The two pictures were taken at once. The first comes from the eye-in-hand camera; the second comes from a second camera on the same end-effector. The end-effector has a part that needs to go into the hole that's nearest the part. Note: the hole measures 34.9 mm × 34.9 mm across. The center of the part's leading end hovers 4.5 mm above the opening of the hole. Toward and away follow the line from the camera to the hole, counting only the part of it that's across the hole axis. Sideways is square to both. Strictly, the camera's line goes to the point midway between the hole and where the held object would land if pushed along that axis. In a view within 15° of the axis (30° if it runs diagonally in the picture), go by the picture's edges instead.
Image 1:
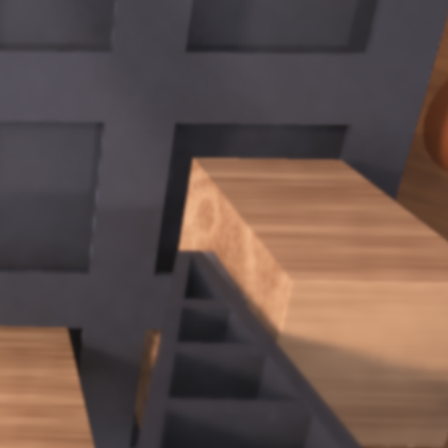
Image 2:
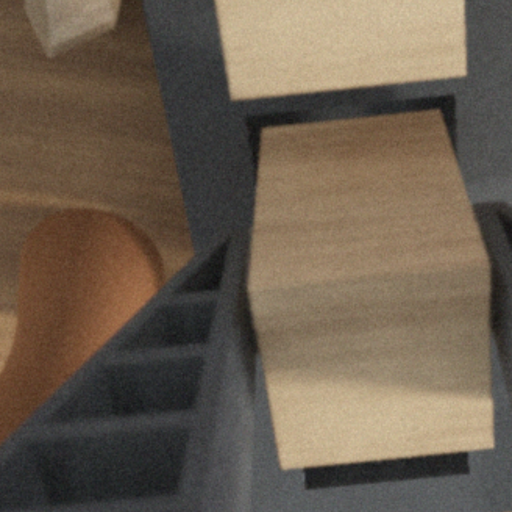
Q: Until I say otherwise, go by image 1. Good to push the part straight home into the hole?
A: Yes. It's lined up and straight, so push it straight in.
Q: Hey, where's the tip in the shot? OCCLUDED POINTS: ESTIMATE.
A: [253, 224]
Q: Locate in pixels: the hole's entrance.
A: [247, 203]
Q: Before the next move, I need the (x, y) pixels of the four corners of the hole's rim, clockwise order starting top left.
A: [175, 123], [351, 124], [314, 278], [153, 275]
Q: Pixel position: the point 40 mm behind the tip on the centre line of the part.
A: [342, 332]
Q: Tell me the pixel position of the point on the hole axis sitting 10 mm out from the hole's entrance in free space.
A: [265, 224]
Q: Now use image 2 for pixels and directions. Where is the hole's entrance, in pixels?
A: [359, 199]
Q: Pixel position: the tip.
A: [358, 198]
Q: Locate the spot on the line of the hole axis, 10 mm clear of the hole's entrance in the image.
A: [361, 227]
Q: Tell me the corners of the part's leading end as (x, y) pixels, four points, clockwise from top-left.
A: [262, 127], [439, 109], [446, 262], [285, 279]
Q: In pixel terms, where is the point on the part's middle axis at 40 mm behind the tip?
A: [373, 332]
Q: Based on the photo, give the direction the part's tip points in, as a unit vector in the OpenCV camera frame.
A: [-0.04, -0.54, 0.84]
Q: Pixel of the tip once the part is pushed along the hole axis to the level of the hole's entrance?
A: [357, 186]
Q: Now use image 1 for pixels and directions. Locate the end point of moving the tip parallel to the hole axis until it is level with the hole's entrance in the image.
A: [245, 215]
